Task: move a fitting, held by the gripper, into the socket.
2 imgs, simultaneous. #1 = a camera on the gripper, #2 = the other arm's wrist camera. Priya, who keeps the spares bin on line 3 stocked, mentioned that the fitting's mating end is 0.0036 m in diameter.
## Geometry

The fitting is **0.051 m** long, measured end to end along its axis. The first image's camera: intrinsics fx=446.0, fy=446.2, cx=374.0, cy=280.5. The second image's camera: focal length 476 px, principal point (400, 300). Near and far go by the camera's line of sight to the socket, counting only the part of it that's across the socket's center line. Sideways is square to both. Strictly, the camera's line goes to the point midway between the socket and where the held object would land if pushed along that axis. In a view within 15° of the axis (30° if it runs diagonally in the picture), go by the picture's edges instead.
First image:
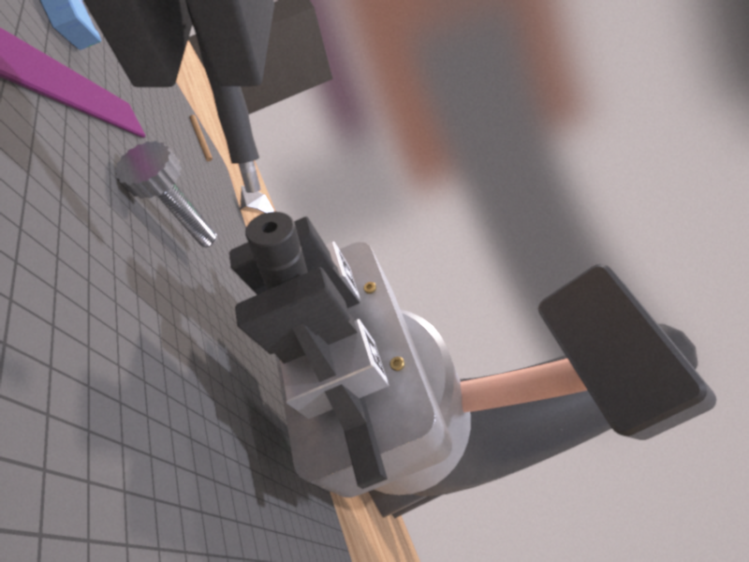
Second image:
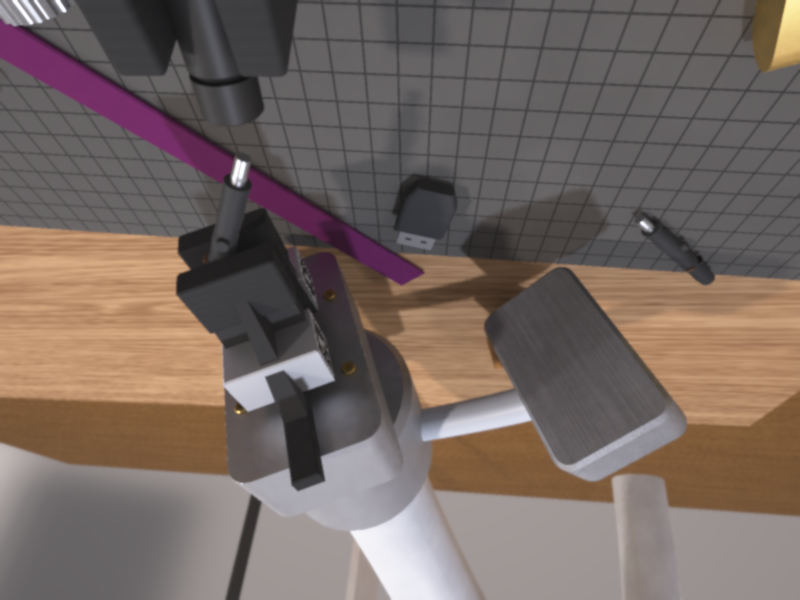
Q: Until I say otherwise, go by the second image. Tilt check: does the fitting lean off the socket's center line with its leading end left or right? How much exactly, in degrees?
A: right, 23°
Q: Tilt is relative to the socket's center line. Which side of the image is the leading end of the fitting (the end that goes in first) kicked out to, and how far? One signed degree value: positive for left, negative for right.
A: -23°
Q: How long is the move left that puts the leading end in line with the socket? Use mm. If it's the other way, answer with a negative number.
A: -0.6
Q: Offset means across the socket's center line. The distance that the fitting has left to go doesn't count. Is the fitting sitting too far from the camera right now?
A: Yes
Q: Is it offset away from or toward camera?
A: Away
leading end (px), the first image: (253, 190)
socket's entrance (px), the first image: (269, 227)
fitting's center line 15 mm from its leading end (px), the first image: (235, 123)
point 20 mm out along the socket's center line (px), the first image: (247, 161)
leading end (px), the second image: (243, 157)
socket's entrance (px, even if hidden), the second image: (233, 111)
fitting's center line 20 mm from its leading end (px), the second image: (228, 221)
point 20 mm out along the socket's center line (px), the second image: (255, 191)
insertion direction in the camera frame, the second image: [0.01, -0.65, -0.76]
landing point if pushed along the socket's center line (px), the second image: (230, 109)
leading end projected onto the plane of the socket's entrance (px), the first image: (265, 225)
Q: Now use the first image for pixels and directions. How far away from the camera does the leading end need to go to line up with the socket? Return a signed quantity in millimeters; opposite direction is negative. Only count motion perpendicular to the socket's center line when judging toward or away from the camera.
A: -1.0
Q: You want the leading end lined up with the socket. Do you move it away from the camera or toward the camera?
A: toward
